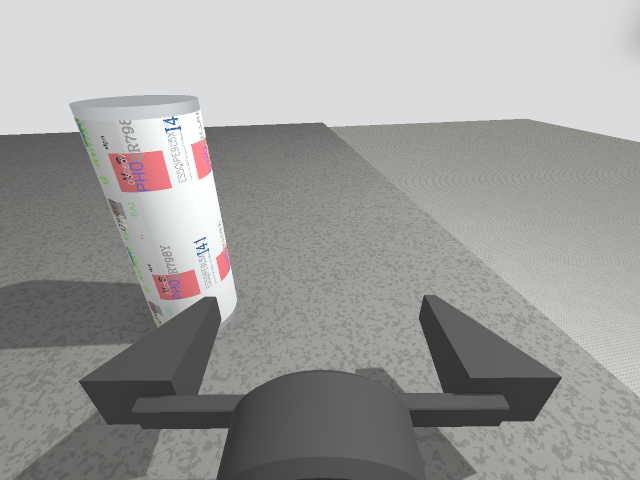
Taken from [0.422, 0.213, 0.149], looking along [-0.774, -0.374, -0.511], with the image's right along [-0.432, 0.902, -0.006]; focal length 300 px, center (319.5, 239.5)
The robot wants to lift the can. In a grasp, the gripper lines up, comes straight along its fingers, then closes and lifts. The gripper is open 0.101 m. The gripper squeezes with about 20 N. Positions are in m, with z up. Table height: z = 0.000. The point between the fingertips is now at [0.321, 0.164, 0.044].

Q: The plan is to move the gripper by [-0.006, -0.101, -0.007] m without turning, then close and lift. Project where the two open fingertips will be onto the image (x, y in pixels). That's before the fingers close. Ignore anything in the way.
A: [107, 263] and [262, 262]

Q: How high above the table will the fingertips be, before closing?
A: 0.036 m

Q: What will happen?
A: It's held firmly, and lifts cleanly.

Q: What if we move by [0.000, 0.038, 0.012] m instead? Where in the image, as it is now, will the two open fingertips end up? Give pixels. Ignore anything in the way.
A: [282, 313] and [516, 311]
